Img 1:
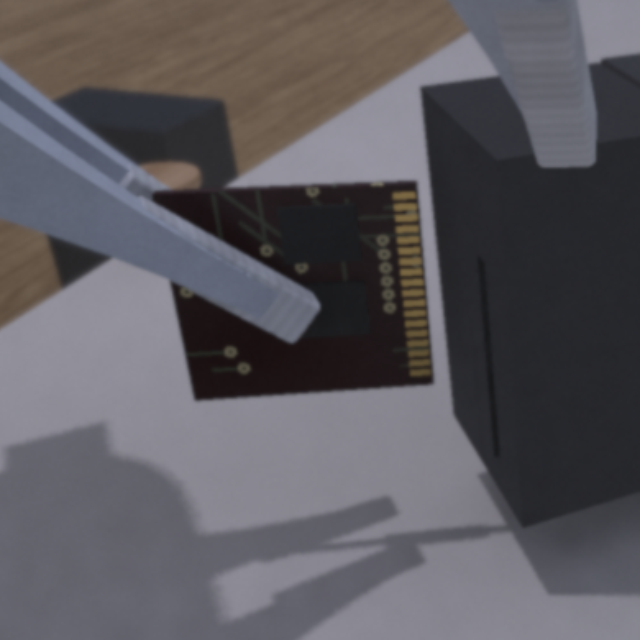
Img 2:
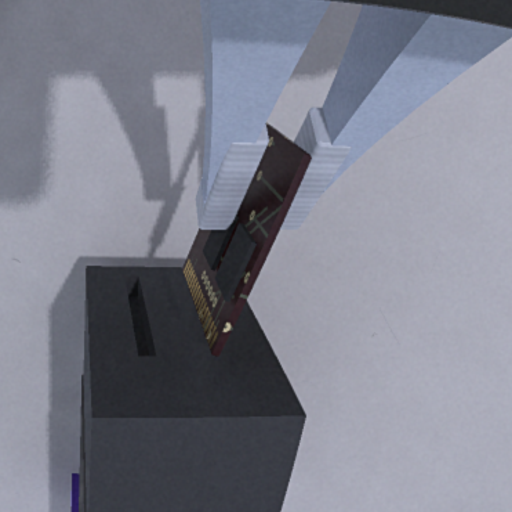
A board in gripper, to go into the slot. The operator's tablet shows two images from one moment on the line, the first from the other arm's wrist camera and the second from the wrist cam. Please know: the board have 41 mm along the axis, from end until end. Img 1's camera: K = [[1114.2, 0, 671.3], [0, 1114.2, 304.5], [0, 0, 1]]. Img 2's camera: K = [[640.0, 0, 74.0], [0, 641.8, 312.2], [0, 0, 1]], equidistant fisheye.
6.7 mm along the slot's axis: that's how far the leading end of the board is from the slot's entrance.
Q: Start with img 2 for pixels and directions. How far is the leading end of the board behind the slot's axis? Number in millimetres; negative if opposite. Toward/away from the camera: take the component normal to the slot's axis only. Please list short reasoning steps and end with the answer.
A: Img 2: leading end at [198, 308], slot at [138, 311]
Img 1: leading end at [426, 286], slot at [489, 365]
Let g be the gap along the axis, d the offset away from img 2's camera, and s the offset to the right in img 2
s ≈ 13.1 mm
In img 2 it looks 1.5 mm out along the axis: 0.9 g + 0.44 d - 0.02 s = 1.5
In img 1 it looks -15.8 mm across the axis (down is positive): 0.75 d - 0.67 s = -15.8
Solving: g = 6.5 mm, d = -9.4 mm
=> -9.4
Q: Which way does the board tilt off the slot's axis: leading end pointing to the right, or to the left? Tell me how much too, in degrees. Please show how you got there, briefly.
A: Leading end at [198, 308]
30 mm back along its center line: [254, 180]
If it were straight, that would be at [211, 170]
The difference has a component of 44.8 px to the right
At about 5.02 px/mm, that's 44.8 / 5.02 = 8.9 mm
Its tail end leans asin(8.9 / 30) = 17° that way, so its leading end points to the left
=> left, 17°
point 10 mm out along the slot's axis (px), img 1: [432, 379]
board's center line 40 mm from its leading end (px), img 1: [180, 300]
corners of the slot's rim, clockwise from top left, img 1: [477, 253], [484, 263], [501, 467], [494, 456]
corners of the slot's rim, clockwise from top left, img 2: [124, 275], [138, 276], [156, 356], [138, 356]
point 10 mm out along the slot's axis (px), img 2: [141, 271]
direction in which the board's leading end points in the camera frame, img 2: [-0.31, 0.84, 0.45]
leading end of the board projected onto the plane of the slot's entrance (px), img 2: [194, 335]
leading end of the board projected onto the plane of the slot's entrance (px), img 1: [463, 279]
